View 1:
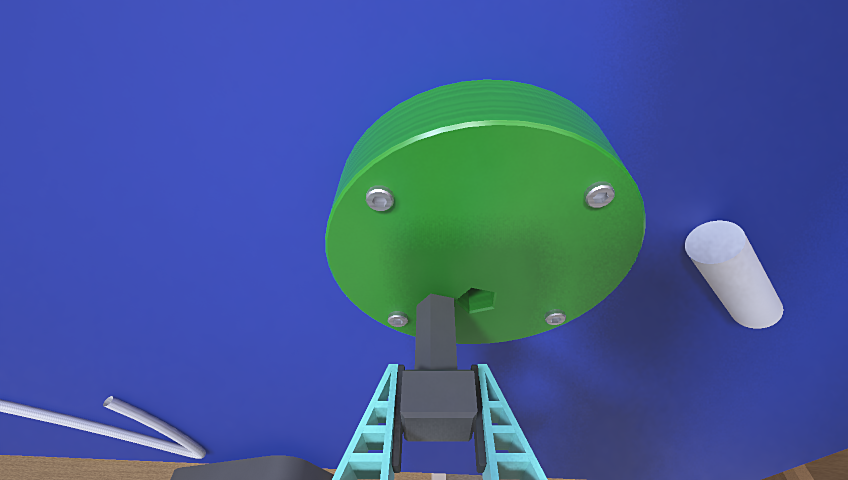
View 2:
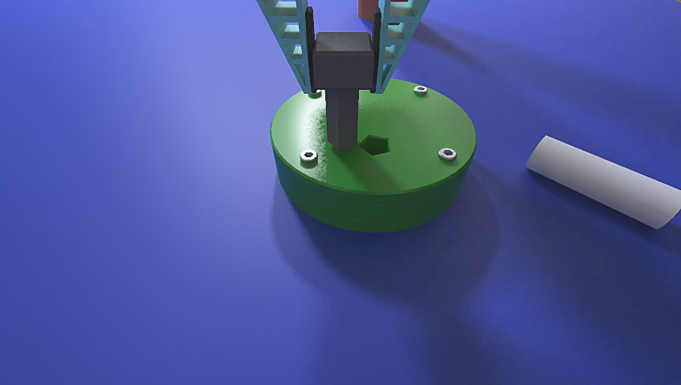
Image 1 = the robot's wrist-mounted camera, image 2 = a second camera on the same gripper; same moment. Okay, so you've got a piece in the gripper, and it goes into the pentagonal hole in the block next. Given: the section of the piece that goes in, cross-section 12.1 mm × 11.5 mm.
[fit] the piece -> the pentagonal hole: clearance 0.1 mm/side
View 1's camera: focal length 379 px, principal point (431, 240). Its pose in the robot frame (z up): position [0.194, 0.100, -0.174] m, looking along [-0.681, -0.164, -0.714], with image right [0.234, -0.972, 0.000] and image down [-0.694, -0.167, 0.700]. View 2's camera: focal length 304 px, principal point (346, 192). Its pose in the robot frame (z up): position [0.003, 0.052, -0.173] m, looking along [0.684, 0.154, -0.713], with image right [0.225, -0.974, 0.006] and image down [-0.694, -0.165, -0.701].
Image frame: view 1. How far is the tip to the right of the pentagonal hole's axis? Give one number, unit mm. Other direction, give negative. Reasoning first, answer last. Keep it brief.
Tip at (436, 305), pentagonal hole at (477, 301)
Gap along the axis ≈ 1.8 mm
Pushed straight in, it lands at (436, 300)
Its miss has a component of 40.2 px left
Scale that way ≈ 3.14 px/mm
Offset = 40.2 / 3.14 = 12.8 mm
Answer: -12.8
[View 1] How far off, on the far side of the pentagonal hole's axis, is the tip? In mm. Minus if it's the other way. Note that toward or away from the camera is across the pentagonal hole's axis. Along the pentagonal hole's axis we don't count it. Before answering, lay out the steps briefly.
View 1: tip at (436, 305), pentagonal hole at (477, 301)
View 2: tip at (343, 141), pentagonal hole at (375, 144)
Let g be the gap along the axis, d the offset away from view 1's camera, and s the offset to the right in view 1
s ≈ -12.8 mm
In view 1 it looks 0.2 mm out along the axis: 0.81 g + 0.59 d + 0.04 s = 0.2
In view 2 it looks 0.5 mm out along the axis: 0.81 g - 0.58 d + 0.12 s = 0.5
Solving: g = 1.7 mm, d = -1.1 mm
Answer: -1.1
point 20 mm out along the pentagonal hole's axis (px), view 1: (483, 359)
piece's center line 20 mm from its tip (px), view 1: (437, 364)
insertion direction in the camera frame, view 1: [0.00, -0.70, 0.71]
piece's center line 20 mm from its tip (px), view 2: (343, 93)
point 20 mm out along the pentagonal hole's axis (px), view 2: (380, 98)
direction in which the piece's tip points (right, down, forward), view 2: [-0.01, 0.70, 0.71]
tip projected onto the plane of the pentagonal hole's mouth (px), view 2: (343, 144)
